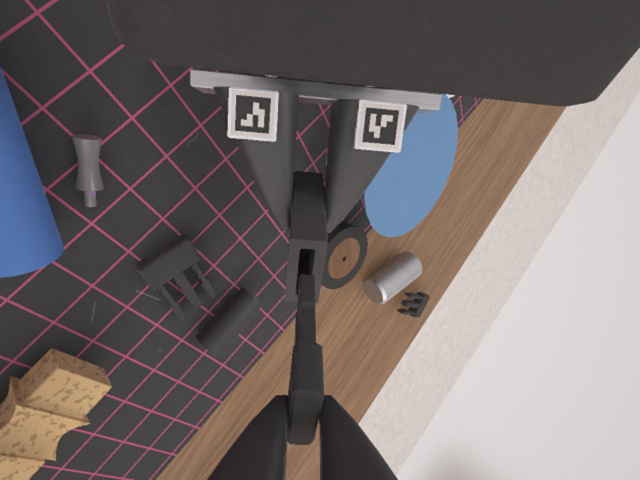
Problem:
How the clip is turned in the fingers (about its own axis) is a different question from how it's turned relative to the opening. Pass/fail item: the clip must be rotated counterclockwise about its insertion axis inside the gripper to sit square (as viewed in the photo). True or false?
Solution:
True
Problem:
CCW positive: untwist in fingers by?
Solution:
+4.4°
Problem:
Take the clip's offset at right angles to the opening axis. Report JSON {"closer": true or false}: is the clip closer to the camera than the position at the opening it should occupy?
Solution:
{"closer": true}
